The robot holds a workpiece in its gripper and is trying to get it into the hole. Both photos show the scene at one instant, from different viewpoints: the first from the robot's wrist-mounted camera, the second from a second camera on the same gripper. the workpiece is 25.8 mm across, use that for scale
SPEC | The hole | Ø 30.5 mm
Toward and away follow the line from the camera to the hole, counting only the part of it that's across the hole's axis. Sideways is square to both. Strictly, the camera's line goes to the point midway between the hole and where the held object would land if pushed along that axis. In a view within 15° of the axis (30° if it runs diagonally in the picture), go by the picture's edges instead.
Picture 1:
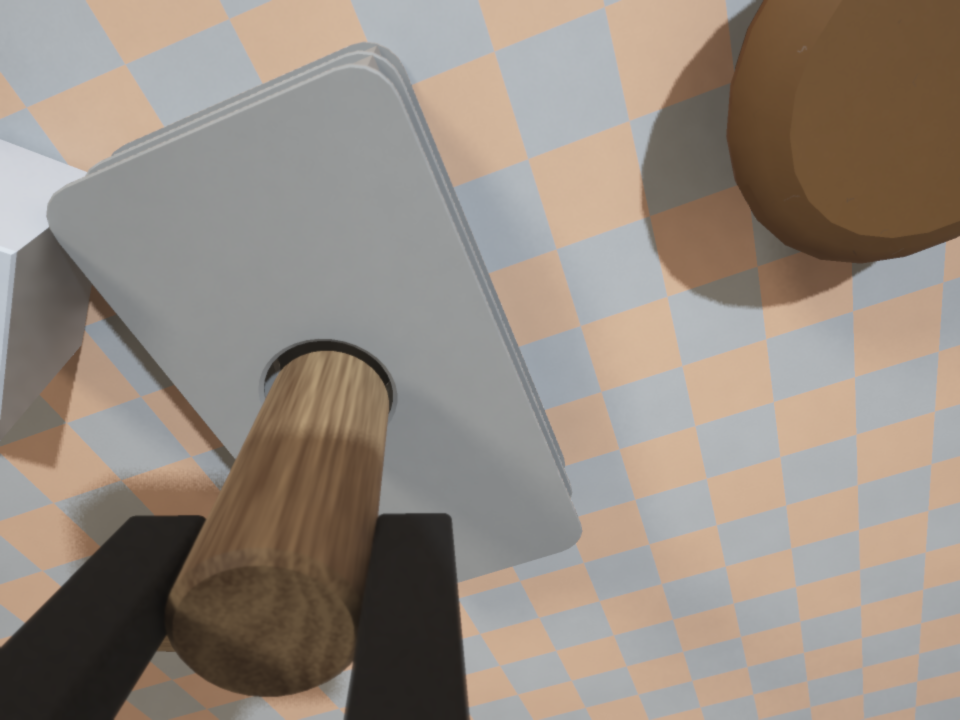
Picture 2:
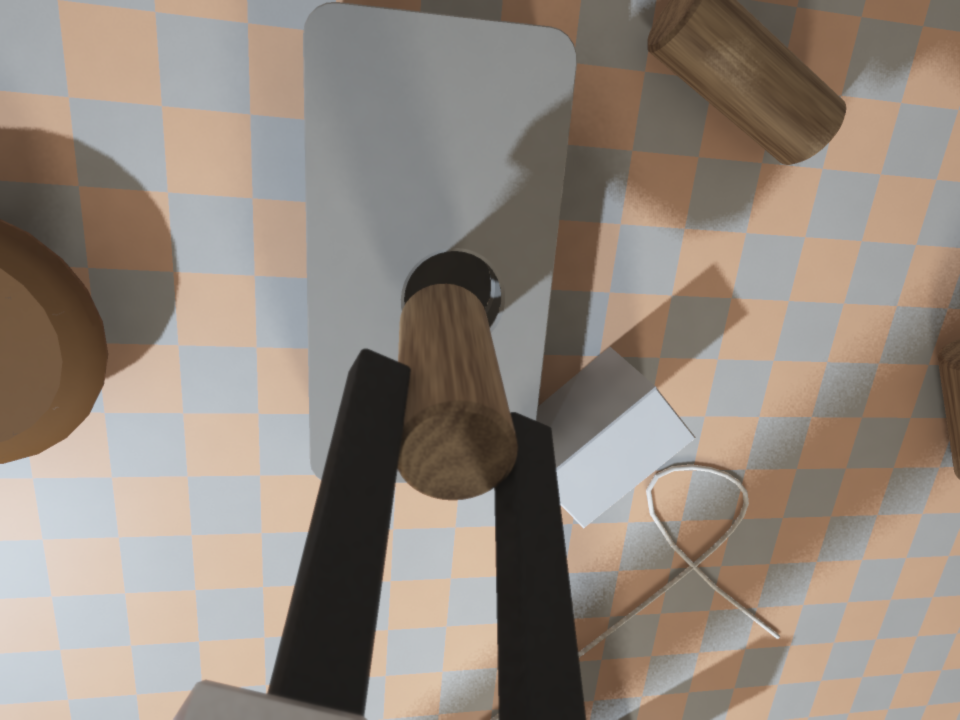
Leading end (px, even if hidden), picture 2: (443, 322)
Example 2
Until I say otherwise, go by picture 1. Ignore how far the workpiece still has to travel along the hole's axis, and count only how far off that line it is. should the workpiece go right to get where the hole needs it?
no
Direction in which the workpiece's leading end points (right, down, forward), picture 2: [-0.09, -0.48, 0.87]
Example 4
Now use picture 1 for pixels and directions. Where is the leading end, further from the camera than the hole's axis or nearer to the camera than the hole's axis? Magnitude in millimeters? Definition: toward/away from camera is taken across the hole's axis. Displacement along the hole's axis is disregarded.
Nearer, 6.0 mm
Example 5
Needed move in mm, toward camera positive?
-6.0 mm
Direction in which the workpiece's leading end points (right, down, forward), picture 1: [-0.08, -0.40, 0.91]
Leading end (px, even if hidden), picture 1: (331, 401)
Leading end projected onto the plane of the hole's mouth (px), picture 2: (439, 313)
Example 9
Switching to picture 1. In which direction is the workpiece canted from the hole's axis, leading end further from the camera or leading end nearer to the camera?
Further
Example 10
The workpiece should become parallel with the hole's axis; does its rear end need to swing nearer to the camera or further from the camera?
Further
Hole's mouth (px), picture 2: (453, 300)
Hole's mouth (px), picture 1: (328, 396)
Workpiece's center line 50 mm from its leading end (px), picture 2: (452, 415)
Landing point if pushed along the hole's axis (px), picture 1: (336, 377)
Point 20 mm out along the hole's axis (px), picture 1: (316, 452)
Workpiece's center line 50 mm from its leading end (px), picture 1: (287, 554)
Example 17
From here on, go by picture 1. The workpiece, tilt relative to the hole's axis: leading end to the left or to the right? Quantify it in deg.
Right, 2 degrees
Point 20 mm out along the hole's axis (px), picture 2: (463, 318)
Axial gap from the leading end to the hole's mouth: 9.3 mm
